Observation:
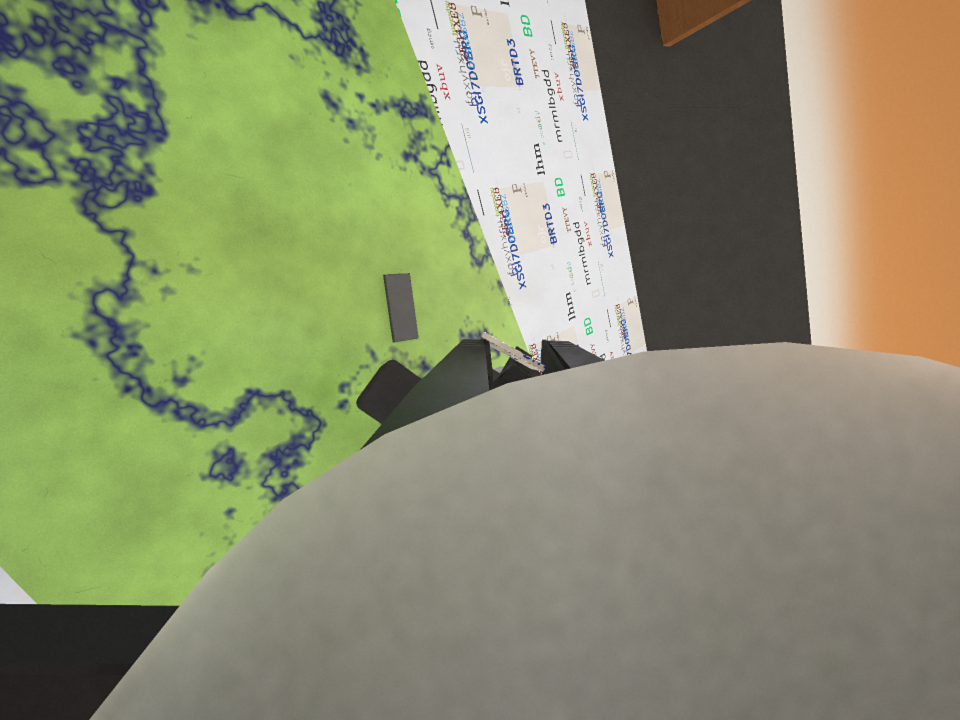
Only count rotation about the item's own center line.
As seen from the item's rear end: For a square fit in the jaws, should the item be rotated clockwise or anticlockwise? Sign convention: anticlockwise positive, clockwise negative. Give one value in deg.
28.0
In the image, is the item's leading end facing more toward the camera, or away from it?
away
